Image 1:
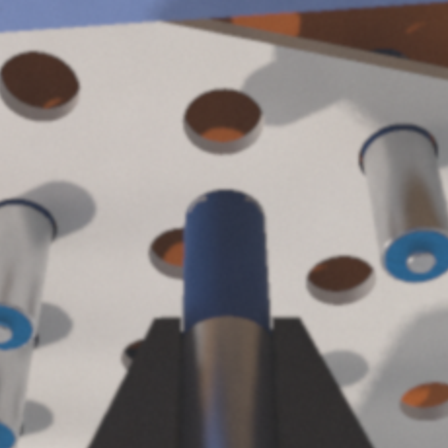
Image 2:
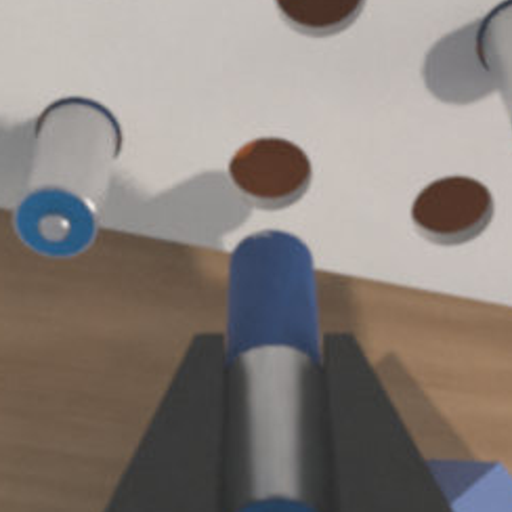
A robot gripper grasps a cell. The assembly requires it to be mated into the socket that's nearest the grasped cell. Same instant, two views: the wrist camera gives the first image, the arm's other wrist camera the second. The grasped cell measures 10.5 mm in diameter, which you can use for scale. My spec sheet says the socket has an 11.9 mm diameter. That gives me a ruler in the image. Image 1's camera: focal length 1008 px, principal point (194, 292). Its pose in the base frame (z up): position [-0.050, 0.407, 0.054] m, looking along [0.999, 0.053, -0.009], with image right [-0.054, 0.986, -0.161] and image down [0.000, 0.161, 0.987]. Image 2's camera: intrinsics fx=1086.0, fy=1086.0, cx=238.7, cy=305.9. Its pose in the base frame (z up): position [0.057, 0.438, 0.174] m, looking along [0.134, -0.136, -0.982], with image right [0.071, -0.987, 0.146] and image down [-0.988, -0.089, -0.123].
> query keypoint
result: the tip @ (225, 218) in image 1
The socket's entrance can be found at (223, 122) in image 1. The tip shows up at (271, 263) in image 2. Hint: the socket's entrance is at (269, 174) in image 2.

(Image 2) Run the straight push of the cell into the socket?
Yes. It's lined up and straight, so guide it straight in.
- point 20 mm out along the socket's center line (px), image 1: (224, 212)
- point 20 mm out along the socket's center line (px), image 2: (271, 255)
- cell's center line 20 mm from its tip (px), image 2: (273, 367)
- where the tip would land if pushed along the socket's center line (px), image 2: (269, 176)
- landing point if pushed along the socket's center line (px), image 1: (223, 121)
